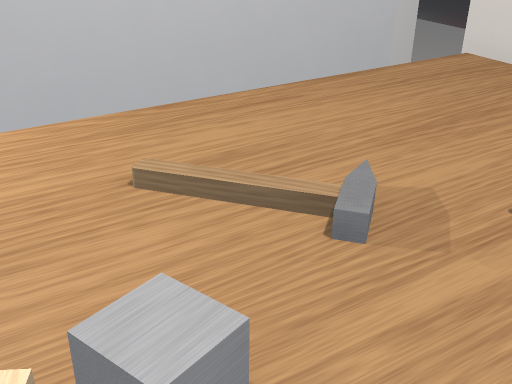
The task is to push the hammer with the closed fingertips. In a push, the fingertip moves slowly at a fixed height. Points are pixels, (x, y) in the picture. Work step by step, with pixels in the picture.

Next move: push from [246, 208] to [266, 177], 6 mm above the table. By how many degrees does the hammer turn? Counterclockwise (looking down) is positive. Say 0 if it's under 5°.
Center of mass: [342, 200]
Looking along the push, its line passes 83 mm left of the center of mass.
Pushing on the left turns it clockwise.
Answer: -41
